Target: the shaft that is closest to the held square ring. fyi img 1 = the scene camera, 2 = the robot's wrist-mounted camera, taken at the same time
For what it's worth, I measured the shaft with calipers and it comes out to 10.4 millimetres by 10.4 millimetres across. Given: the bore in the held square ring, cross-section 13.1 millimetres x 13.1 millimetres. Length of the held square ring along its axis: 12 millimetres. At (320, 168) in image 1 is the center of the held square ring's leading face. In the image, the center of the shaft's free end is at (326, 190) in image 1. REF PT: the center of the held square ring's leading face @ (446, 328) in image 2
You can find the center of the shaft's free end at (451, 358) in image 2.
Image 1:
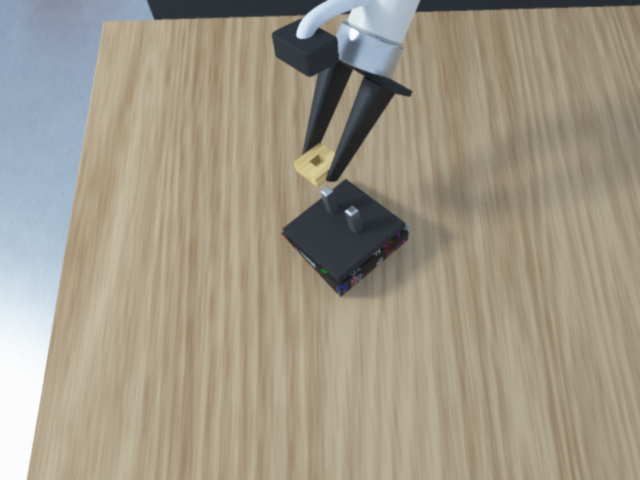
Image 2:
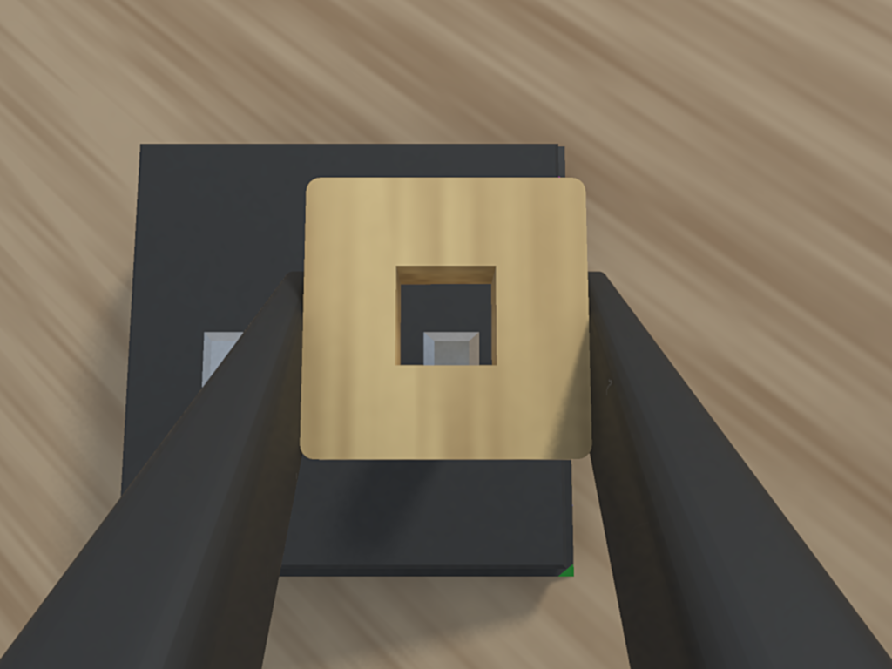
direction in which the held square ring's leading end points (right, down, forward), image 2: [0.00, 0.15, 0.99]
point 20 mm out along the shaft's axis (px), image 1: (322, 178)
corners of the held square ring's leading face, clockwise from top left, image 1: (295, 170), (322, 150), (345, 166), (317, 187)
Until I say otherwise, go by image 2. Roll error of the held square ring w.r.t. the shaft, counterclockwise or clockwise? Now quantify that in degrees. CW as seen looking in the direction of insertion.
0°
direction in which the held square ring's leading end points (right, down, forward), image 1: [0.21, 0.58, 0.79]
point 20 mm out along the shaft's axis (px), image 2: (452, 343)
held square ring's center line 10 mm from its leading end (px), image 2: (445, 317)
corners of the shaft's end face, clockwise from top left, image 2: (434, 340), (468, 340), (469, 375), (434, 375)
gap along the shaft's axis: 36 mm
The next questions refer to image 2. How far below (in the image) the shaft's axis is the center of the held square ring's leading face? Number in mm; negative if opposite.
0
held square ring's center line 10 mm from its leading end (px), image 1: (318, 162)
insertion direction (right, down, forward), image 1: [0.21, 0.58, 0.79]
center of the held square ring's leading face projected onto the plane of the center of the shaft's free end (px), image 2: (446, 358)
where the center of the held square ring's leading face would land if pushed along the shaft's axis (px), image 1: (327, 190)
